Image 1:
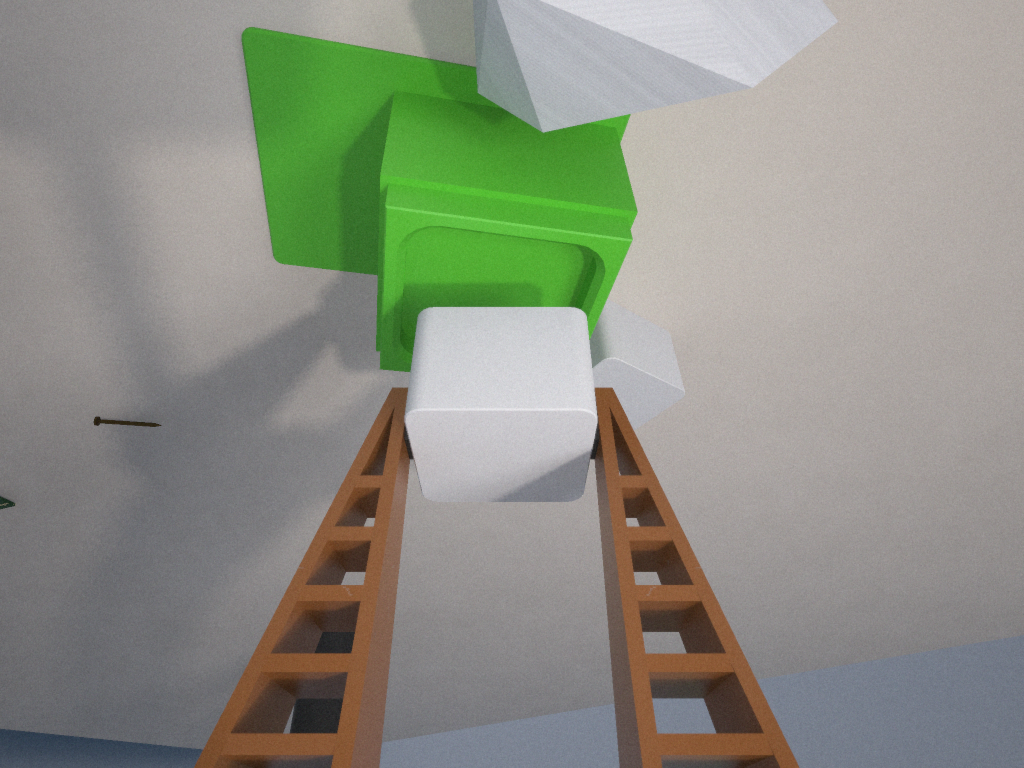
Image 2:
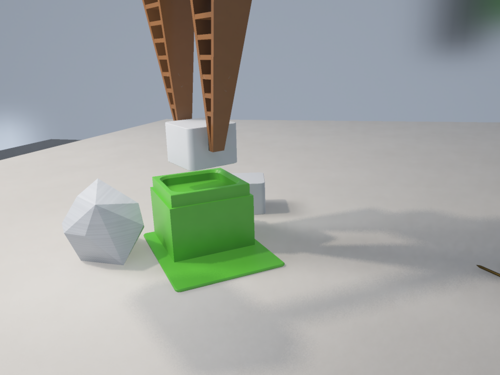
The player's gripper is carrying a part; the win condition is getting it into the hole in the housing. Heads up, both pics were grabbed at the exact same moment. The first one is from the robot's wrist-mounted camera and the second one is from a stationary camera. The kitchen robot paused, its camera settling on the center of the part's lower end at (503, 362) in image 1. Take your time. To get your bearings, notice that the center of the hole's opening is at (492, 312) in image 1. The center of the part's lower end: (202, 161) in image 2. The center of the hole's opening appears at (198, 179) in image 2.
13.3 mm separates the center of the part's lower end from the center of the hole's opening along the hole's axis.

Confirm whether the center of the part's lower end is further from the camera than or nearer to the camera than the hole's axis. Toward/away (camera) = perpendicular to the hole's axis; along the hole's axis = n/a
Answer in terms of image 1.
further
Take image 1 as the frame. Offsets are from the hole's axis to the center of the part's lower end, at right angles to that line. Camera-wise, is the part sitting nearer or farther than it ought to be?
farther
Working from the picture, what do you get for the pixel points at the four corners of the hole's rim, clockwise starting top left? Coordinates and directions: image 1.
(407, 228), (605, 254), (557, 376), (398, 360)
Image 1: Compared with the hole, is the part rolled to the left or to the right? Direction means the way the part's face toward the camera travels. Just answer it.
left
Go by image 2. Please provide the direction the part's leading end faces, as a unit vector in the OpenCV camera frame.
[0.02, 0.96, 0.30]
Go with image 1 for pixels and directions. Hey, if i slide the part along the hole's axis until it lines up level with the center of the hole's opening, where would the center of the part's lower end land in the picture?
(502, 326)
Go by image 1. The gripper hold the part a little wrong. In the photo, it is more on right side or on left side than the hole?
Right side
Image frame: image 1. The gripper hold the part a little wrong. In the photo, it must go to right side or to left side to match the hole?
Left side
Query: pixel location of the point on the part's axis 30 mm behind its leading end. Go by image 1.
(502, 459)
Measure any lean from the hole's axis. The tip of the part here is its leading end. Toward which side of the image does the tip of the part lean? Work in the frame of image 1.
Right
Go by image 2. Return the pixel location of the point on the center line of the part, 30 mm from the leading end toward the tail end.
(200, 123)
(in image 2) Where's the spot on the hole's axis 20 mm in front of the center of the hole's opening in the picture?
(197, 154)
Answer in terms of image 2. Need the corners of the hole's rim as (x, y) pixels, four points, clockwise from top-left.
(160, 177), (217, 169), (240, 182), (176, 192)
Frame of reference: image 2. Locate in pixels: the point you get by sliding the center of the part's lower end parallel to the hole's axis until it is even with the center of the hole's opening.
(203, 178)
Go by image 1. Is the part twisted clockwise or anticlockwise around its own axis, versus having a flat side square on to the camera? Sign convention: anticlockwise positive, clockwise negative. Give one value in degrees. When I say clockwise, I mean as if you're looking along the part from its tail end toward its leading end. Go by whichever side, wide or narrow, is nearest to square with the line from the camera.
1
